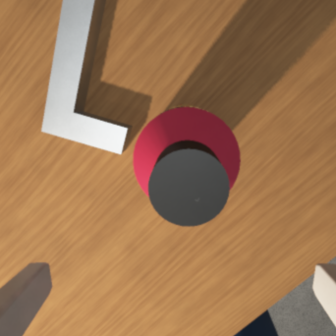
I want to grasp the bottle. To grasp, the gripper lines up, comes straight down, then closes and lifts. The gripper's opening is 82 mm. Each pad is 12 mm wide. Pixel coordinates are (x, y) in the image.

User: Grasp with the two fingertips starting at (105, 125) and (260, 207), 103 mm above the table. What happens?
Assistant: It's held firmly, and lifts cleanly.
